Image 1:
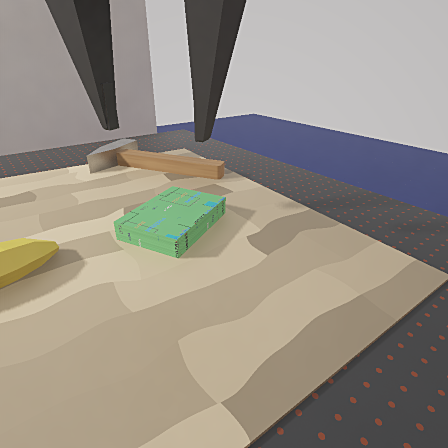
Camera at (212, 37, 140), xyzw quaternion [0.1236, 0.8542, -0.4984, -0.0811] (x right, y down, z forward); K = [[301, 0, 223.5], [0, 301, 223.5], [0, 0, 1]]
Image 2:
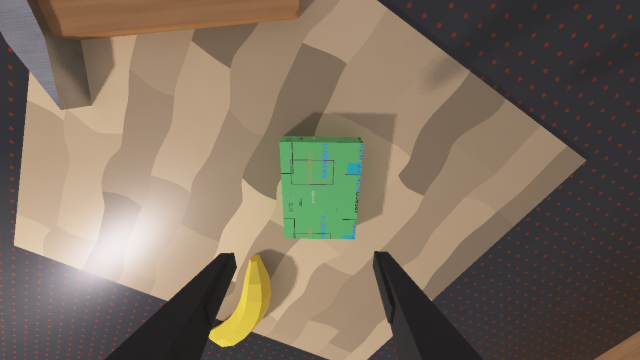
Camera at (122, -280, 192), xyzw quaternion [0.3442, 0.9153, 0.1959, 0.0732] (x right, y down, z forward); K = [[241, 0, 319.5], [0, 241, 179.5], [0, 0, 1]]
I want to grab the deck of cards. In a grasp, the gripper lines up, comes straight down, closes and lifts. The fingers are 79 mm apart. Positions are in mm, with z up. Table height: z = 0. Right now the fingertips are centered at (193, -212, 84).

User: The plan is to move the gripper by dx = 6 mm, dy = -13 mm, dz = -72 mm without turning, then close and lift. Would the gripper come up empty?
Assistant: Yes.
